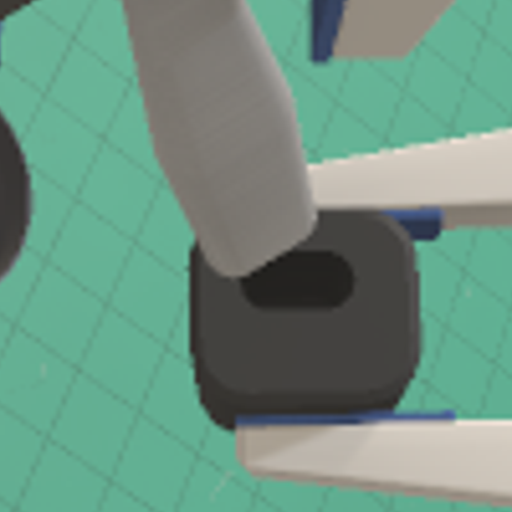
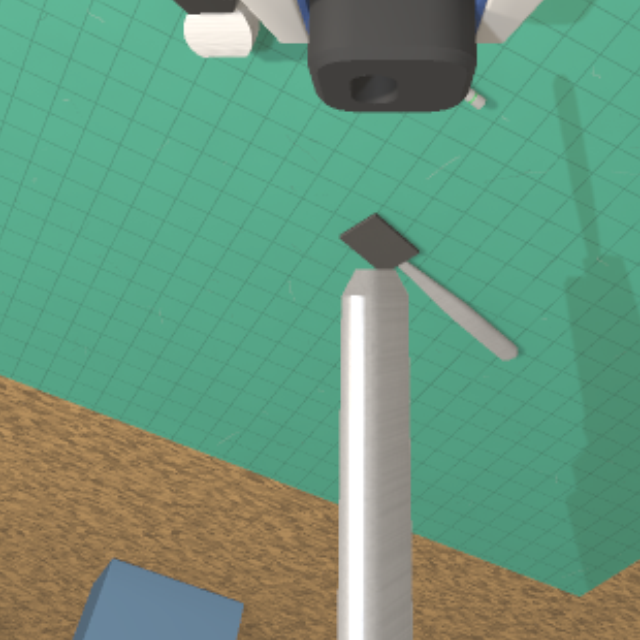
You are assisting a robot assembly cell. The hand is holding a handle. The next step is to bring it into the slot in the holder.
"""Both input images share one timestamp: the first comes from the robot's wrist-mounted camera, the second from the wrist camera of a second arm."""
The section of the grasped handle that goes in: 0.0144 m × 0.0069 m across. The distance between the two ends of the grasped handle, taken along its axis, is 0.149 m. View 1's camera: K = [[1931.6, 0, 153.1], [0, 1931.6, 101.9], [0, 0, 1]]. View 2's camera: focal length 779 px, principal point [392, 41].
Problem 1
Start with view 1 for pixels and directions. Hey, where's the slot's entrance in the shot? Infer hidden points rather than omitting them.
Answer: [297, 280]

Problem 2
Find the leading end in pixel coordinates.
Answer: [263, 239]

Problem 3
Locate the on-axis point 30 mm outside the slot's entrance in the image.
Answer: [303, 233]

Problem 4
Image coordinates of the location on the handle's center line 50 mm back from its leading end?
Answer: [227, 135]

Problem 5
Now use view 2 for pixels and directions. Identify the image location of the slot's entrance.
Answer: [374, 90]

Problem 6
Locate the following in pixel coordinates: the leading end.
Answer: [375, 269]

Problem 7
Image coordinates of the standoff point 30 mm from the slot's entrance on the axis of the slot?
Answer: [372, 274]

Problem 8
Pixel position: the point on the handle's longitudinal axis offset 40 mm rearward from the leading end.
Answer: [376, 553]

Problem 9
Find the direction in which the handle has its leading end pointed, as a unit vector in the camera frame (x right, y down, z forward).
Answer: [-0.01, -0.96, 0.29]

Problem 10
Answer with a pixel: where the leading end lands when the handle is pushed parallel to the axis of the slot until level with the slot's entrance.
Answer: [377, 98]

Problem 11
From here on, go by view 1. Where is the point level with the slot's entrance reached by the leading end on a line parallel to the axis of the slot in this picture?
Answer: [261, 284]

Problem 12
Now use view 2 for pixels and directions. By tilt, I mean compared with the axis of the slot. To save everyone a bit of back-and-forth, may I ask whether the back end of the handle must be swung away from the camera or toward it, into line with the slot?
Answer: Toward

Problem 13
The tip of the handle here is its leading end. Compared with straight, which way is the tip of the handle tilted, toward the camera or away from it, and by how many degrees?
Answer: Toward the camera, 4°

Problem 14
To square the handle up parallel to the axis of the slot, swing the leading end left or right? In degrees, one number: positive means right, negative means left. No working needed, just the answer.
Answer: 1

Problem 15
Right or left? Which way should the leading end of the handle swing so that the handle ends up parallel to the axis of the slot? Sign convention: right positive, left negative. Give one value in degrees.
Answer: 1

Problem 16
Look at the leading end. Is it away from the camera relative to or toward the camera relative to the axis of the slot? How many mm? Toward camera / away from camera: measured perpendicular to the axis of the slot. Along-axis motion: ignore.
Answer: Away, 5 mm

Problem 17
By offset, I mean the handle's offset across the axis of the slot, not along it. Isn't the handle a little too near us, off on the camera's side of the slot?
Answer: No

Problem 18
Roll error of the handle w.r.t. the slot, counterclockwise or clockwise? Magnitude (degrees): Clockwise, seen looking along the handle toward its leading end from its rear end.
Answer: Counterclockwise, 30 deg

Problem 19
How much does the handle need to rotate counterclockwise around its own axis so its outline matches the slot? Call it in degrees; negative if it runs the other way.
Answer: -30

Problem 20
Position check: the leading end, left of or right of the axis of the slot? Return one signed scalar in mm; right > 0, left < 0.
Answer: 1

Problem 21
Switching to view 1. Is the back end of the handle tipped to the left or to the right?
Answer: left

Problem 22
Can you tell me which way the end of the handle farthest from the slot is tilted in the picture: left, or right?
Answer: Left

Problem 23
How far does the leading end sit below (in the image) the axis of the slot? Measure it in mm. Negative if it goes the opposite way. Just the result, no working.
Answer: 1
